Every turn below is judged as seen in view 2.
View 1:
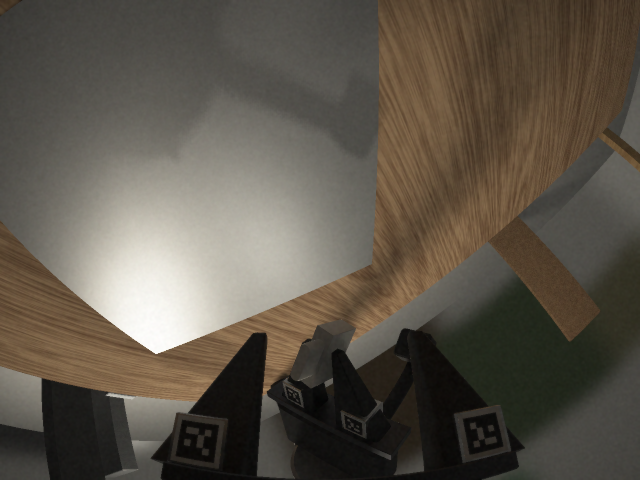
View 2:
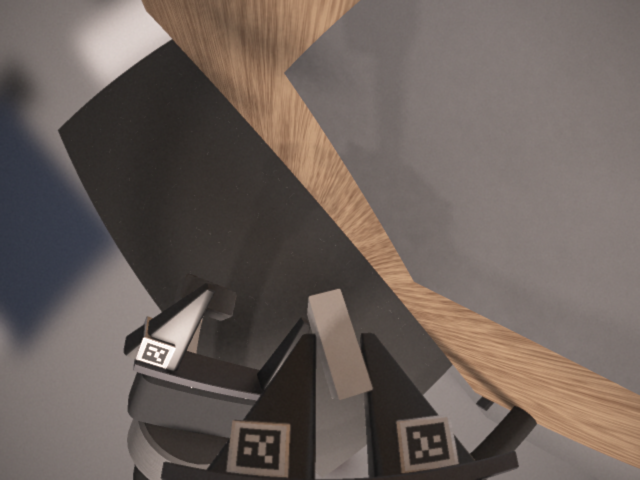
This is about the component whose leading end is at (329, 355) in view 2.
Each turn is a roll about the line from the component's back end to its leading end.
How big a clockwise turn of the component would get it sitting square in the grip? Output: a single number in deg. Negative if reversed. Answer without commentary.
16
